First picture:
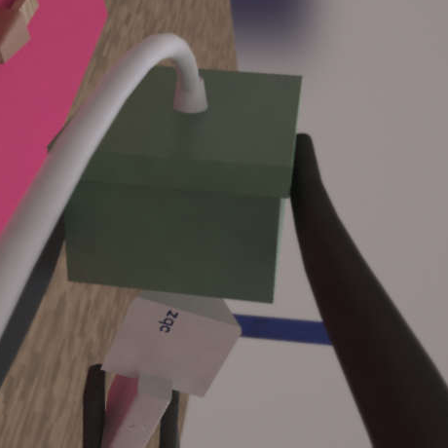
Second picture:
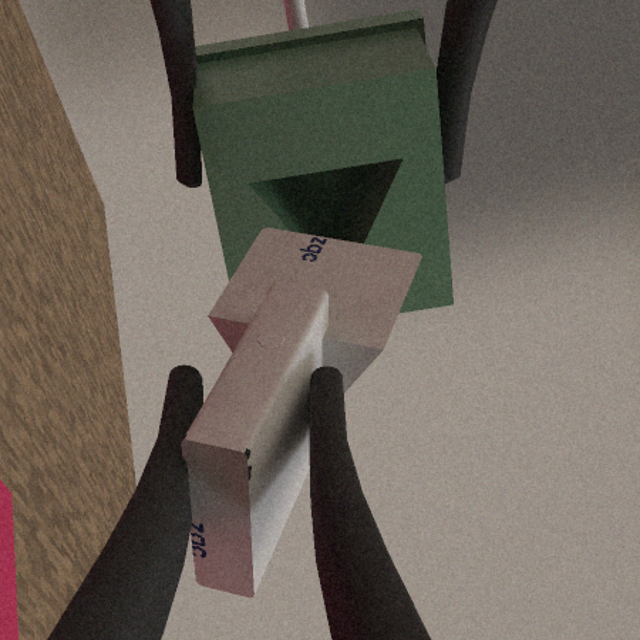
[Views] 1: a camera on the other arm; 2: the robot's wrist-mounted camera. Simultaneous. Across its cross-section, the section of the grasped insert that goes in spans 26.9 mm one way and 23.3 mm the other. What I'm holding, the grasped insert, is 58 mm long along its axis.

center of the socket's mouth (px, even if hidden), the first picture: (188, 233)
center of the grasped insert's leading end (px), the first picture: (190, 290)
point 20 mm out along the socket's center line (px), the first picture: (188, 306)
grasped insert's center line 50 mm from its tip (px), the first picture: (126, 415)
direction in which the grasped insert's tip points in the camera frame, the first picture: [0.36, -0.78, -0.51]
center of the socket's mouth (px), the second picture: (331, 212)
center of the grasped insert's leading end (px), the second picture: (341, 277)
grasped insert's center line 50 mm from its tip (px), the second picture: (240, 482)
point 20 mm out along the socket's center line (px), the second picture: (340, 263)
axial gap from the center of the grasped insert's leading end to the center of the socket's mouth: 1.81 cm
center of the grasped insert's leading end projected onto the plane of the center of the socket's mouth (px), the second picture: (333, 231)
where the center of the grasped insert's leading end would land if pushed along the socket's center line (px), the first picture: (191, 224)
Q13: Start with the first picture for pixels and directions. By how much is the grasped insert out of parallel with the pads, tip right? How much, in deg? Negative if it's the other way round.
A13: 18
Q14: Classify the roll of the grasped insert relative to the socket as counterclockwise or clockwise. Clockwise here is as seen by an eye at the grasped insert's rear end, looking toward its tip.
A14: clockwise
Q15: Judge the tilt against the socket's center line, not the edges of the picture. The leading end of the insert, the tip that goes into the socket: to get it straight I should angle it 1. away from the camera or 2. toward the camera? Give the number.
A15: 1
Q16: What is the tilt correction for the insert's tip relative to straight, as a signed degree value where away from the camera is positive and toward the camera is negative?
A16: +8°
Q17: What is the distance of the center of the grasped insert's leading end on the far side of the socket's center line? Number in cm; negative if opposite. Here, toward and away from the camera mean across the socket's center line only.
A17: 0.37
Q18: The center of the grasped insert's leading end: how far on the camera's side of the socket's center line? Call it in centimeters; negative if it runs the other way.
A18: -0.37
